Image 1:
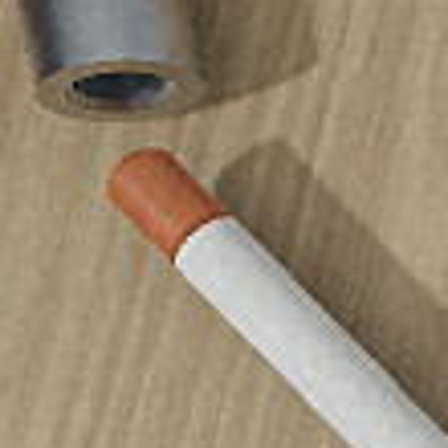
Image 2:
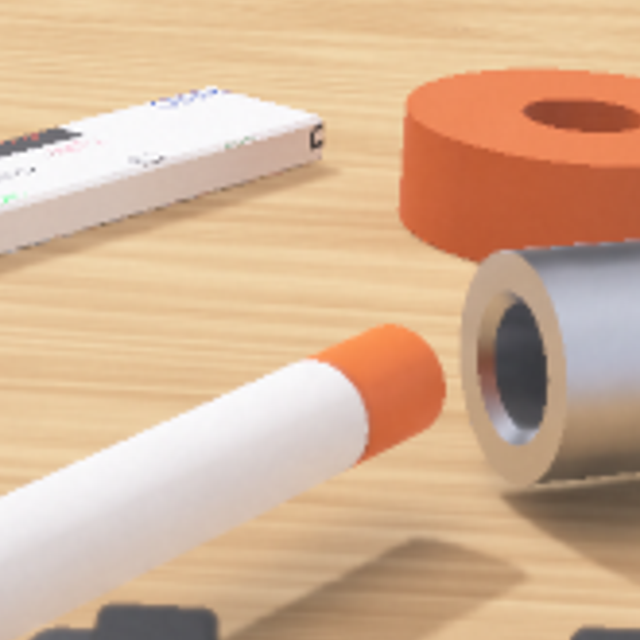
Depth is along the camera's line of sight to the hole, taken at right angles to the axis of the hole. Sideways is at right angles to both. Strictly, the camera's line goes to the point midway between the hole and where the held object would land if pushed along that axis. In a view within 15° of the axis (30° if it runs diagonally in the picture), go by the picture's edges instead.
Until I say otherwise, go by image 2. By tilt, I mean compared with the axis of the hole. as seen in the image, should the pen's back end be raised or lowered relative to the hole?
it should be raised.
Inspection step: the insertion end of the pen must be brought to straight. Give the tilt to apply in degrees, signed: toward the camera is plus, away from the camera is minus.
31°
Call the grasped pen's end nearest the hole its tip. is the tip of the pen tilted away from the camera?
yes
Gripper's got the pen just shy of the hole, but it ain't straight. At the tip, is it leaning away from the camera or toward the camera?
Away
